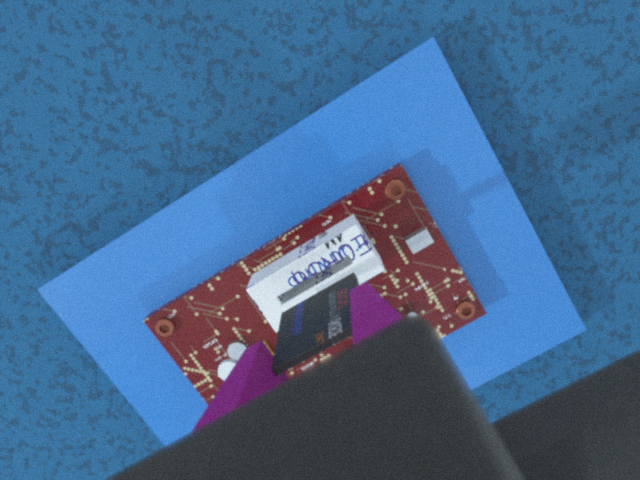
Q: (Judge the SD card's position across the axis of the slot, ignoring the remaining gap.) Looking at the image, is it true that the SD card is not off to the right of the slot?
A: No
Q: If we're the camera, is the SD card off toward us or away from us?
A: away from us
